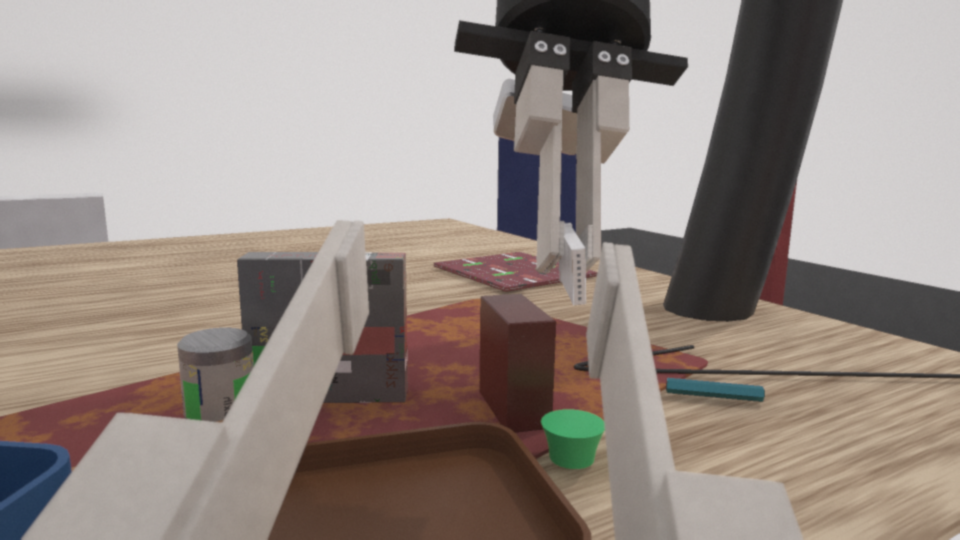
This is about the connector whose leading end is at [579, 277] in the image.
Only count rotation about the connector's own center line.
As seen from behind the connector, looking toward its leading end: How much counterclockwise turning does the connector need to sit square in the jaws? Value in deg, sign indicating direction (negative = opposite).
14
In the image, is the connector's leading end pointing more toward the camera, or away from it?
toward
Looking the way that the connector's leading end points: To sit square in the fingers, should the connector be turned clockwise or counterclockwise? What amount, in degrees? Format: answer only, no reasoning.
counterclockwise, 14°
